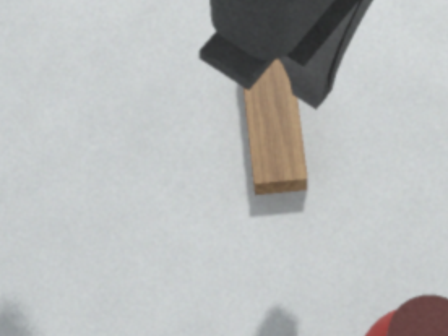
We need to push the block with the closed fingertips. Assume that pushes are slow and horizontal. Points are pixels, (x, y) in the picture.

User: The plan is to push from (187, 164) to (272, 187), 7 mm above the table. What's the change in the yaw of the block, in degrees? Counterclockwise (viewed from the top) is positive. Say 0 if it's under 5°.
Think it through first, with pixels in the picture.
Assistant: In the picture, it goes mostly right.
The center of mass is at (273, 122).
The push's line passes below the center of mass.
Pushing right, below the center of mass, turns it counterclockwise.
Answer: 21
